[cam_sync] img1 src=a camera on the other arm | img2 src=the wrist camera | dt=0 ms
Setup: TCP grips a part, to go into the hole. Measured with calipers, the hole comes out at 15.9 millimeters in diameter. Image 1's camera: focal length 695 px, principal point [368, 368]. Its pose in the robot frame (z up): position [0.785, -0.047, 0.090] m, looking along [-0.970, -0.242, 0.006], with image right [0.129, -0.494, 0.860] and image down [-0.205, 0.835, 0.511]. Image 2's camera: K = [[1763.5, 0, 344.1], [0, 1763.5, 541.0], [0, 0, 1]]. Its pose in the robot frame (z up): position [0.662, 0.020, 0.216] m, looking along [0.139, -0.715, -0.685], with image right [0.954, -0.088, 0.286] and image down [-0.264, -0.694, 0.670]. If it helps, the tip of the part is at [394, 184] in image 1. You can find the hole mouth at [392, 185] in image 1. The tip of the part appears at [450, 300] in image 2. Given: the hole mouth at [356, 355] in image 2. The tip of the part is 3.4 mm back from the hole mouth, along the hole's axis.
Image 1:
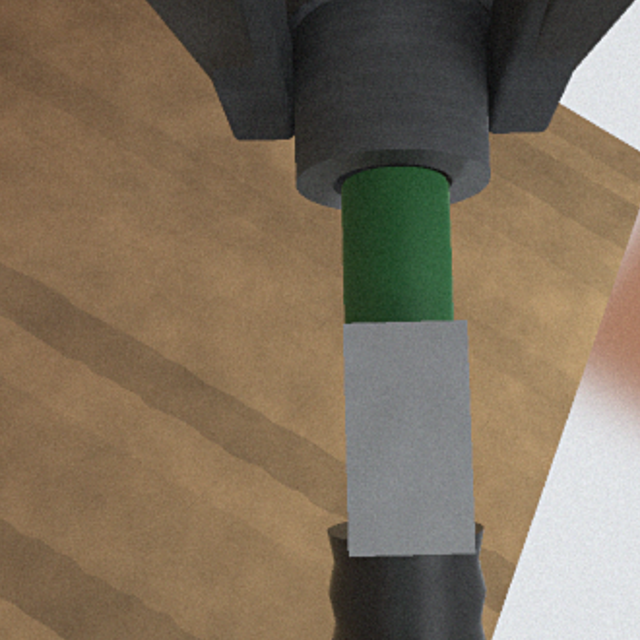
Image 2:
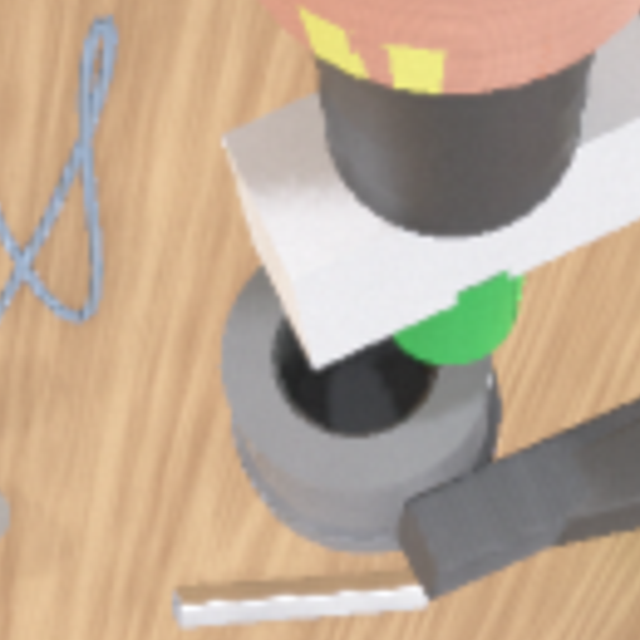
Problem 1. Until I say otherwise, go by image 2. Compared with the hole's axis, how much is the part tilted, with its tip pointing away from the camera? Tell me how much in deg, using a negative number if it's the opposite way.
0

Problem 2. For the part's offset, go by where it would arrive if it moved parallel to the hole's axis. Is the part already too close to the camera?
No

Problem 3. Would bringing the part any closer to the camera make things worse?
No
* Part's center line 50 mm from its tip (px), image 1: [406, 577]
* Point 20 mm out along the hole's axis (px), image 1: [396, 322]
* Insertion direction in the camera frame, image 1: [-0.03, -1.00, 0.06]
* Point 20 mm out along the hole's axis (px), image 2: [345, 292]
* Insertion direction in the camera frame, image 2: [0.06, 0.19, 0.98]
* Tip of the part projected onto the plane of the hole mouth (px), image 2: [450, 310]
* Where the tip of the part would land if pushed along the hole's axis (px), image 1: [394, 158]

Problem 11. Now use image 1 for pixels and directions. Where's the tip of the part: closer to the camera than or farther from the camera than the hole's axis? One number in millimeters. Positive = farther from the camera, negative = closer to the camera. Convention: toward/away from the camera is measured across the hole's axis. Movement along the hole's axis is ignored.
-11

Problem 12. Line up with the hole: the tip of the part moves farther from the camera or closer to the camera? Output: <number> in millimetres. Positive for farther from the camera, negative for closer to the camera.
11
